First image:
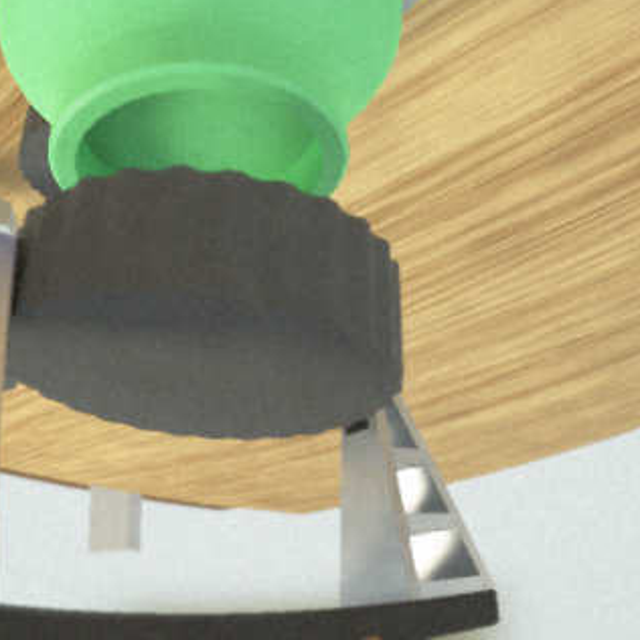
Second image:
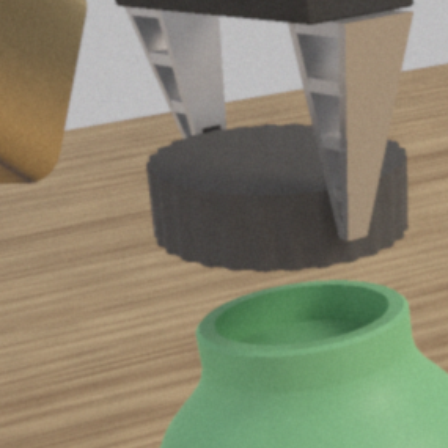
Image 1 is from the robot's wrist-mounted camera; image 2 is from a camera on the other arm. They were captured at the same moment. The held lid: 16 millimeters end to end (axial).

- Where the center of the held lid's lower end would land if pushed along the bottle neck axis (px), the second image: [295, 314]
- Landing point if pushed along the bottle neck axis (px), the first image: [204, 167]
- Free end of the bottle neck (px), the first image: [199, 172]
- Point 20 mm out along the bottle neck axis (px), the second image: [289, 230]
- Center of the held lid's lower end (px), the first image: [205, 281]
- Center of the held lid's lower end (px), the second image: [282, 227]

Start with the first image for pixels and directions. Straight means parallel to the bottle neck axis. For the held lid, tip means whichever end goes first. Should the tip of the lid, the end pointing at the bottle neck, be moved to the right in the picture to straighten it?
No
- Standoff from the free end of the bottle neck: 21 mm
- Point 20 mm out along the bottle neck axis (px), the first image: [199, 279]
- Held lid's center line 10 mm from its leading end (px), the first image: [198, 342]

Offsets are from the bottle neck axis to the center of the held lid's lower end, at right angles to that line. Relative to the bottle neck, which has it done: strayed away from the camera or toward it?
toward
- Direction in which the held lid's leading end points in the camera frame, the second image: [0.00, 0.87, 0.49]
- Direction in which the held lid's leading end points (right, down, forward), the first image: [0.07, -0.79, 0.61]
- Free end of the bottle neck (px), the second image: [301, 313]
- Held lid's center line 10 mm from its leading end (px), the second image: [279, 184]

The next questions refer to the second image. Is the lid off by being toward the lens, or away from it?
Toward the lens, 1 mm.

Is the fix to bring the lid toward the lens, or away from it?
Away from the lens, 1 mm.
